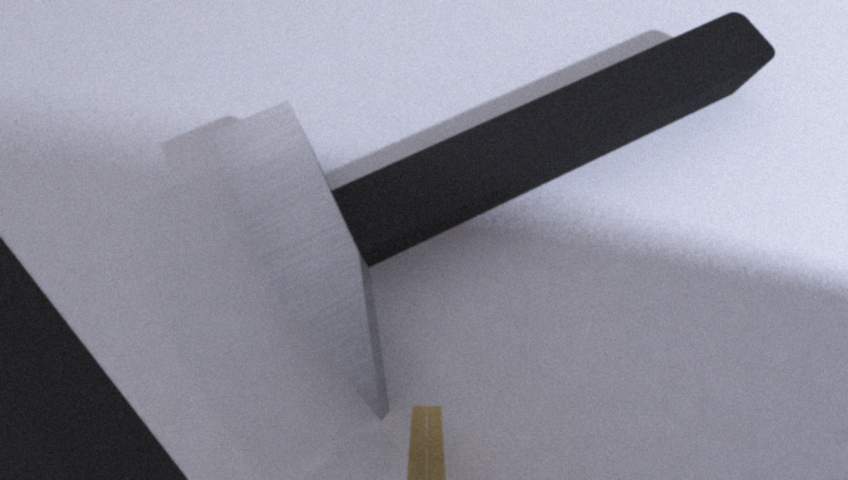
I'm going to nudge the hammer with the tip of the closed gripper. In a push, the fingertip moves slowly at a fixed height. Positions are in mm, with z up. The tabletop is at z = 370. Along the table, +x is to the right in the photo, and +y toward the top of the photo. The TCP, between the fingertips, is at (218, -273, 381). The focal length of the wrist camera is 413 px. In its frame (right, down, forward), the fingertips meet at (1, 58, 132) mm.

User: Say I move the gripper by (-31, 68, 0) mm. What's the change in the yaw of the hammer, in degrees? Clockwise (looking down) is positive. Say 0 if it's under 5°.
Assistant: 0
